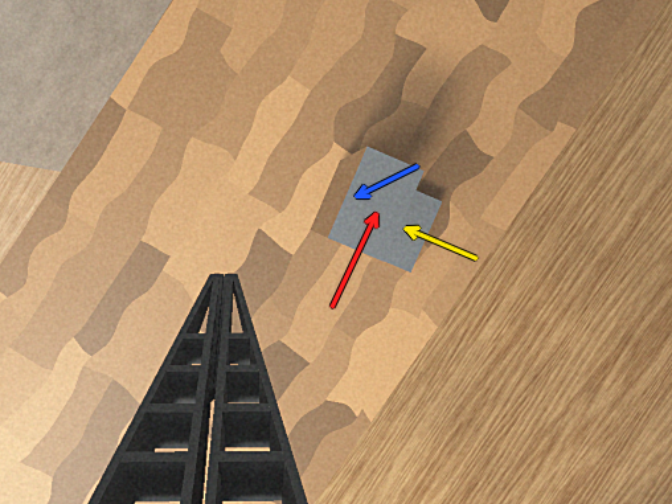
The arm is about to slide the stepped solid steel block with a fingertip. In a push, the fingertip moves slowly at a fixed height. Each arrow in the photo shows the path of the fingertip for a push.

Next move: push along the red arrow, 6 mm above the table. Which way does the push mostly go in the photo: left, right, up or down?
up

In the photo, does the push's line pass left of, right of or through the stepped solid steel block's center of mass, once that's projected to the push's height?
Right of it

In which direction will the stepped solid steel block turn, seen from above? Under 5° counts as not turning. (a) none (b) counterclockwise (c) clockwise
b
